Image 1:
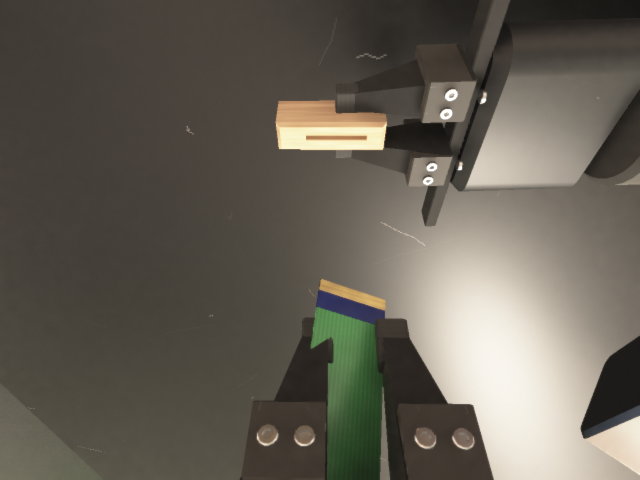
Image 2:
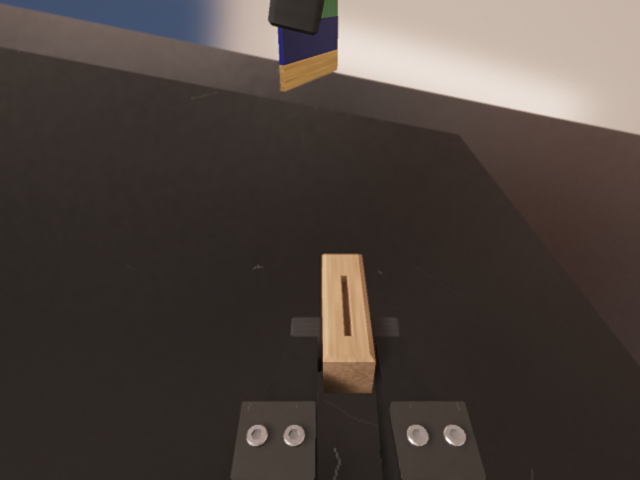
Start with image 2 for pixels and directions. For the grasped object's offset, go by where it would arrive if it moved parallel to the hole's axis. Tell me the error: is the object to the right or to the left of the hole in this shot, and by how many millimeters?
To the left, 9 millimeters

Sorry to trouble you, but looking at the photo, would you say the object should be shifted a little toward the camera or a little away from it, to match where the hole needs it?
away

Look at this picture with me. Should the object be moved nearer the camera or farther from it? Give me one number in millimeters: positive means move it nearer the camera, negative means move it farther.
-6 mm

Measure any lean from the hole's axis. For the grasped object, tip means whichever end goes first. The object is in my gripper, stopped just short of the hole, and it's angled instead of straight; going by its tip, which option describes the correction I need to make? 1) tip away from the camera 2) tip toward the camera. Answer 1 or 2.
1
